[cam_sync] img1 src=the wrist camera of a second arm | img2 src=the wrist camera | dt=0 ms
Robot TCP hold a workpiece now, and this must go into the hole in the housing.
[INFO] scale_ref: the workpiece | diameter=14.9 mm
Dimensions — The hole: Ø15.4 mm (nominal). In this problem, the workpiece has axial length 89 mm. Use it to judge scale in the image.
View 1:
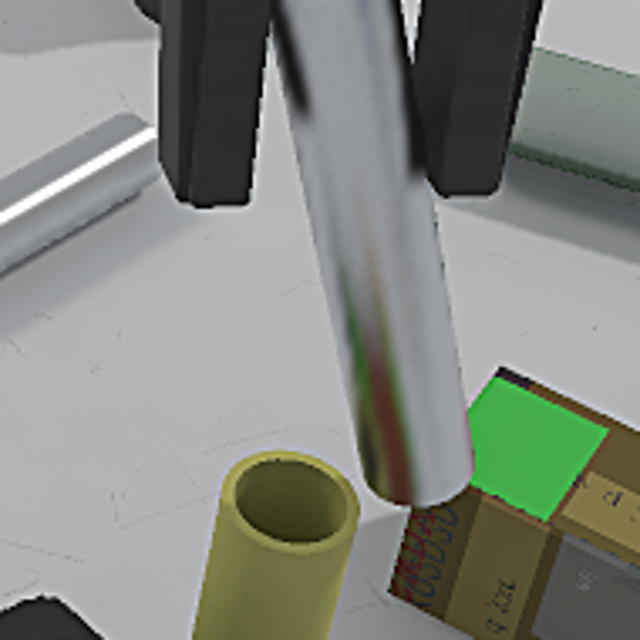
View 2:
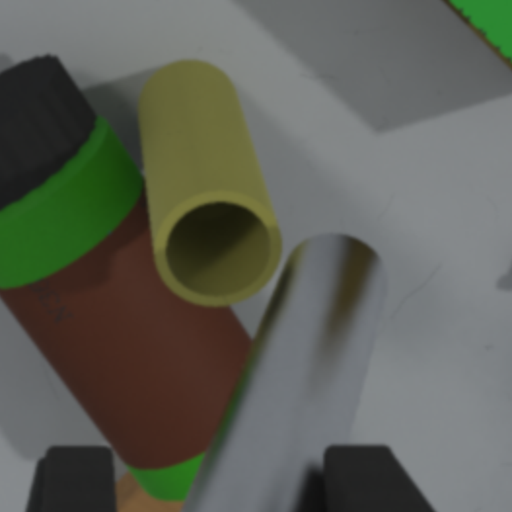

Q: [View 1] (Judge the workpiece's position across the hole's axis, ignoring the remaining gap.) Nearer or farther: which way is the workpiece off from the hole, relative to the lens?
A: Farther
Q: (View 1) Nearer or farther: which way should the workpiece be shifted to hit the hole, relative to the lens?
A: Nearer
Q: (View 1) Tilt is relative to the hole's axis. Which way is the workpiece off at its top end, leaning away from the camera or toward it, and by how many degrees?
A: Toward the camera, 8°
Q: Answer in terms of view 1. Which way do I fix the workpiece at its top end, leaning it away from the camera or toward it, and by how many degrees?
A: Away from the camera, 8°
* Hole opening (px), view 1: (290,500)
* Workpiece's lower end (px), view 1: (418,463)
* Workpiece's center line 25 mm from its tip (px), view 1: (394,338)
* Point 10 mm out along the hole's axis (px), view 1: (302,449)
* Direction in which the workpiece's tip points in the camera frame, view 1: [0.27, 0.71, 0.65]
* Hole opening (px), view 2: (218,249)
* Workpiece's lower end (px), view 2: (335,281)
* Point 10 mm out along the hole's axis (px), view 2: (224,281)
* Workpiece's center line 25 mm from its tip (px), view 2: (305,367)
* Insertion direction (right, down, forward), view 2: [0.01, -0.45, 0.89]
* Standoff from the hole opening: 0.0076 m
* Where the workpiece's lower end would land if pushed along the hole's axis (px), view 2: (326,257)
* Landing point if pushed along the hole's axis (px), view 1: (407,501)
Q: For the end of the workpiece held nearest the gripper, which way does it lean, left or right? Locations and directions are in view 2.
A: left
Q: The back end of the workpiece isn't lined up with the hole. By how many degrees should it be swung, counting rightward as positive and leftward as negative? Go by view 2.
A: +17°
